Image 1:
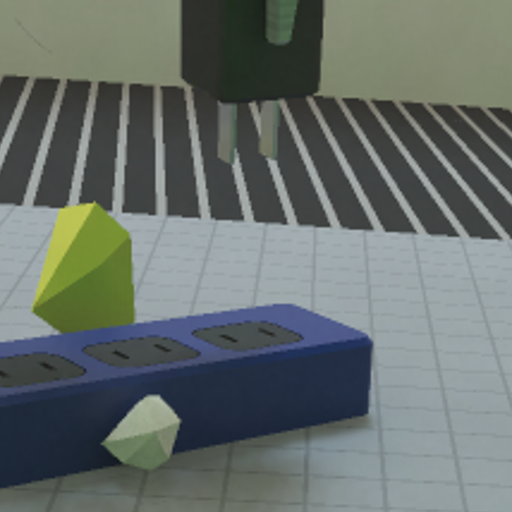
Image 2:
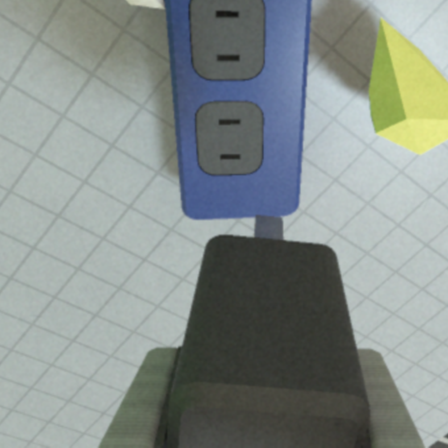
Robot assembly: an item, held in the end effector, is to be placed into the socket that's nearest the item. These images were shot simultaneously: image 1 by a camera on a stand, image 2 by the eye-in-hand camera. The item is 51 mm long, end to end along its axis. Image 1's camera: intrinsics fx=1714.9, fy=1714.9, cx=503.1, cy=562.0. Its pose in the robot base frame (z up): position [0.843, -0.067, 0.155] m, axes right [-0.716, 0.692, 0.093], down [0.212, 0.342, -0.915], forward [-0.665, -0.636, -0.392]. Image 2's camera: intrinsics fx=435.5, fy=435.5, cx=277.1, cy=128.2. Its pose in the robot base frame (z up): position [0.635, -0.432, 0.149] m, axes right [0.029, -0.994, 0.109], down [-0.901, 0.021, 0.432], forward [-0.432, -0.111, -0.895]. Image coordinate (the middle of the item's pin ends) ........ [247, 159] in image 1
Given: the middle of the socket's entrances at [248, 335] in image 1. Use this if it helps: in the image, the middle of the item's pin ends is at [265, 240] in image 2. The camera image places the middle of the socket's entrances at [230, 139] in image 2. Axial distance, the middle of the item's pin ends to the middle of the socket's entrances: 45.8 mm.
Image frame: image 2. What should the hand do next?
Tilt the item's back end 5° right and 5° away from the camera, pivoting on its tip. Turn it 6° counterclockwise, as seen from its back end. Shift the item 8 mm left and 4 mm toward the camera. Then push it straight in.
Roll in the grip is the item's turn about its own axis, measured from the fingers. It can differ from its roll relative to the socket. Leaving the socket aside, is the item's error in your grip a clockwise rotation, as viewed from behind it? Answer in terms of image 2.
Yes
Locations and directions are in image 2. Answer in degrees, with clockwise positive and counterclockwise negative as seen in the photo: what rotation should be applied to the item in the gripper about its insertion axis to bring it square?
-6°
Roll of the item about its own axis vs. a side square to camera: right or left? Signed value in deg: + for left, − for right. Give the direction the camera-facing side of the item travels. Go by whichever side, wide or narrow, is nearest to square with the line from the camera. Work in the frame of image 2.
-5
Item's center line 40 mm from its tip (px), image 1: [252, 5]
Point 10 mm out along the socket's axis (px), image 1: [249, 299]
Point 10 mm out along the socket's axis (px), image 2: [230, 154]
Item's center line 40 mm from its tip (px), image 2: [261, 401]
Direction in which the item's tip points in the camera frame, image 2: [-0.01, -0.37, 0.93]
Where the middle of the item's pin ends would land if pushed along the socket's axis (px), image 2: [253, 148]
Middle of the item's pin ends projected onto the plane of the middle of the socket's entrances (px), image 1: [241, 326]
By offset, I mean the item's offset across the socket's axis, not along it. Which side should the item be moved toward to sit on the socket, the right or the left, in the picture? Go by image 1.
right
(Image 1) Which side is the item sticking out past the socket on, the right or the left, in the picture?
left
